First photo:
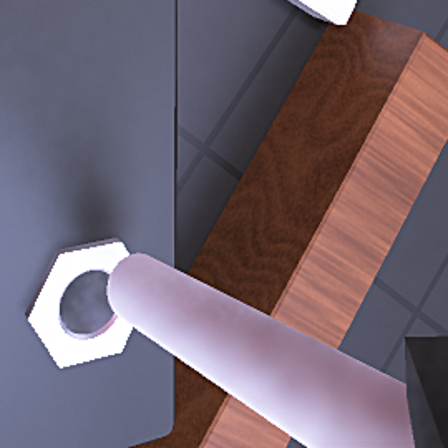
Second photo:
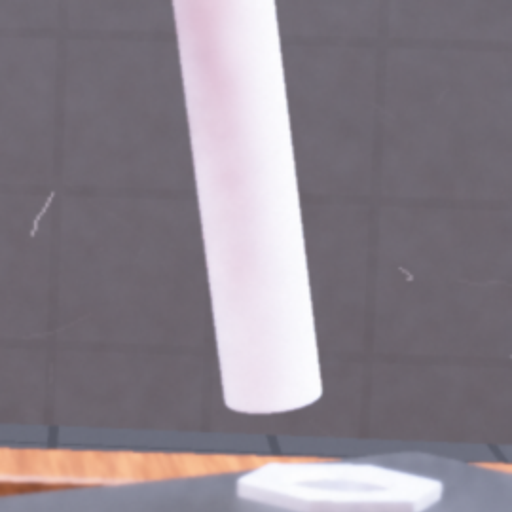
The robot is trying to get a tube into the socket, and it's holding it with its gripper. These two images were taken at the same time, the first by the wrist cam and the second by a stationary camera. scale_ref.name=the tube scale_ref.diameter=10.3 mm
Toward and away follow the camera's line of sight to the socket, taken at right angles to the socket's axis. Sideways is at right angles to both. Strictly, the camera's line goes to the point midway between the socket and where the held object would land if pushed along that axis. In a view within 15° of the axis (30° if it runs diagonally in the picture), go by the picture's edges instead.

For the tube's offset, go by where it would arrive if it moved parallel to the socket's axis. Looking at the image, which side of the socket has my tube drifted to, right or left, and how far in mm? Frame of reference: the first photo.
Right, 7 mm
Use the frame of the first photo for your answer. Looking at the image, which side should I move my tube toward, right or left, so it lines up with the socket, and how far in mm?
Left, 7 mm
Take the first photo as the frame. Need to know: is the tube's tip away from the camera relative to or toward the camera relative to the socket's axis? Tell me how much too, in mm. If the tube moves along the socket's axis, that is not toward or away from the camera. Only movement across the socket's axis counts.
toward, 3 mm
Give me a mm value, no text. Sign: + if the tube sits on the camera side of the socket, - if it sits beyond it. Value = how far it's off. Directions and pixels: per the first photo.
3
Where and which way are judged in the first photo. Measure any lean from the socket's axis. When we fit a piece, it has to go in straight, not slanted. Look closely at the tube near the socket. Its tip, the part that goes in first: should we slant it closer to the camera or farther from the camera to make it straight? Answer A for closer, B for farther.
A
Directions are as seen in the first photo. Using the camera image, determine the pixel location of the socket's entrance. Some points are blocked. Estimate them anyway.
x=91, y=304
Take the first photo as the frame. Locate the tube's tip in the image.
x=136, y=287
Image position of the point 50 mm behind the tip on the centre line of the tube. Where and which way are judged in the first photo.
x=314, y=392
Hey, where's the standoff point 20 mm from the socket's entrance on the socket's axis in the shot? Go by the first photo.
x=142, y=369
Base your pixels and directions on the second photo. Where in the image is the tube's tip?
x=272, y=396
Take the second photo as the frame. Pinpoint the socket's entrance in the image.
x=339, y=482
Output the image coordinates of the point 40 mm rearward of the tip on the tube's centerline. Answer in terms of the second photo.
x=228, y=40
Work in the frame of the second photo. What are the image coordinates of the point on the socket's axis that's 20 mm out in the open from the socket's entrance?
x=347, y=301
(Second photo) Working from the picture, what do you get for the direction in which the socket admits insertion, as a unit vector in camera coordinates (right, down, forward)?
[-0.02, 0.99, 0.12]
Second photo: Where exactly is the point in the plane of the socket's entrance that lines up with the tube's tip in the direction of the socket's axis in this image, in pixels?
x=269, y=480
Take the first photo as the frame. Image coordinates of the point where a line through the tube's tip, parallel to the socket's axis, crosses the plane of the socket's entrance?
x=112, y=261
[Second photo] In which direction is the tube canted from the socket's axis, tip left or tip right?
right
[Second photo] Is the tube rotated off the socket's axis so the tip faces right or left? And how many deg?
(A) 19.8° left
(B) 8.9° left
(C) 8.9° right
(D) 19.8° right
C
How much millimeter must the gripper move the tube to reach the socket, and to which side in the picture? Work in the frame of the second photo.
8 mm to the right
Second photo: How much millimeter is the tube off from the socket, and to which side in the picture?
8 mm to the left
